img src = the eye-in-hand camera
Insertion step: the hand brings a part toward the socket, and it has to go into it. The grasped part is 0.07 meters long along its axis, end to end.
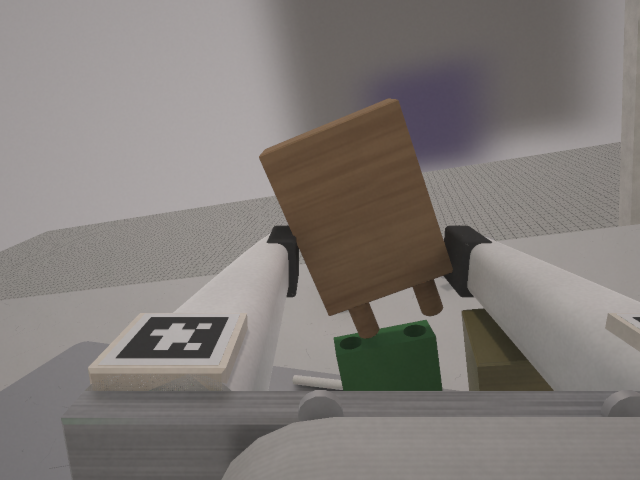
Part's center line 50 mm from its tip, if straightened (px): (379, 179)
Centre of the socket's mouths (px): (382, 336)
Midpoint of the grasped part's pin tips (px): (400, 321)

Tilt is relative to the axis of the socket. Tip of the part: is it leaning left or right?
Right.

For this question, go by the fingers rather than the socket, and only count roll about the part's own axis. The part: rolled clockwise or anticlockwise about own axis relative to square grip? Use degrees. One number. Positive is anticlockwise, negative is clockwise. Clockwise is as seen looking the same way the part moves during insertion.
1

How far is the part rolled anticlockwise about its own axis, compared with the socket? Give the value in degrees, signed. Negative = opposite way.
-2

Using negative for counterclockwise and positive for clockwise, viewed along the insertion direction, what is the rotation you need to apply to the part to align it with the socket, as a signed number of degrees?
-2°
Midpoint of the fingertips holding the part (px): (370, 250)

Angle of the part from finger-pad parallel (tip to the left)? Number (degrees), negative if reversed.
-22
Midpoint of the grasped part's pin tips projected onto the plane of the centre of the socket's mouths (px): (403, 336)
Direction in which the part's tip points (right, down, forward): [0.37, 0.88, 0.31]
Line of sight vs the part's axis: 58°
